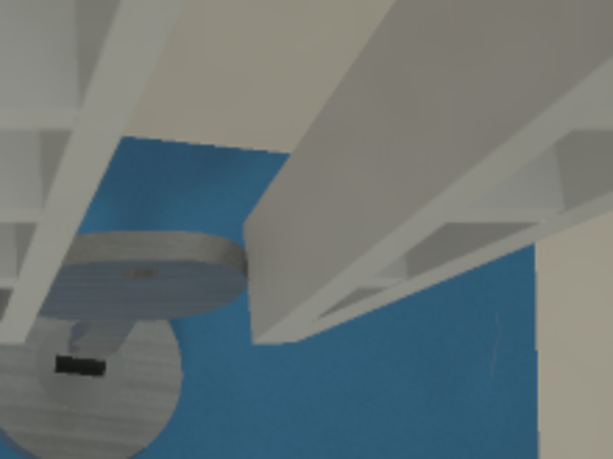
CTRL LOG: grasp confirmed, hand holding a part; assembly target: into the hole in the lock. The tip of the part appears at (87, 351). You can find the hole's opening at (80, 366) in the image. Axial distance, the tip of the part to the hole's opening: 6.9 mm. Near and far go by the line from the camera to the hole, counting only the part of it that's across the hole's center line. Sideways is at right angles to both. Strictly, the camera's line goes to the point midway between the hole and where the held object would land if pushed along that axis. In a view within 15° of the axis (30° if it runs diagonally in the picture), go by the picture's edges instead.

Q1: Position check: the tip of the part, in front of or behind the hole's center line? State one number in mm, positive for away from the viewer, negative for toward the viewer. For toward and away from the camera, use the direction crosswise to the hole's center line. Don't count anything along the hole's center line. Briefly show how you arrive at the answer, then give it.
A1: Tip at (87, 351), hole at (80, 366)
Gap along the axis ≈ 6.9 mm
Pushed straight in, it lands at (81, 362)
Its miss has a component of 4.0 px away from the viewer
Scale that way ≈ 6.66 px/mm
Offset = 4.0 / 6.66 = 0.6 mm
=> 0.6
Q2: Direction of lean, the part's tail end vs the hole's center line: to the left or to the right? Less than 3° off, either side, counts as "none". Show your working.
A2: Tip at (87, 351)
30 mm back along its center line: (120, 292)
If it were straight, that would be at (121, 292)
The difference has a component of 0.8 px to the left
At about 8.45 px/mm, that's 0.8 / 8.45 = 0.1 mm
Its tail end leans asin(0.1 / 30) = 0° that way
=> none
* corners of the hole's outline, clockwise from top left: (56, 355), (105, 360), (104, 377), (54, 372)
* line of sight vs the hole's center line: 15°
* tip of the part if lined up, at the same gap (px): (86, 355)
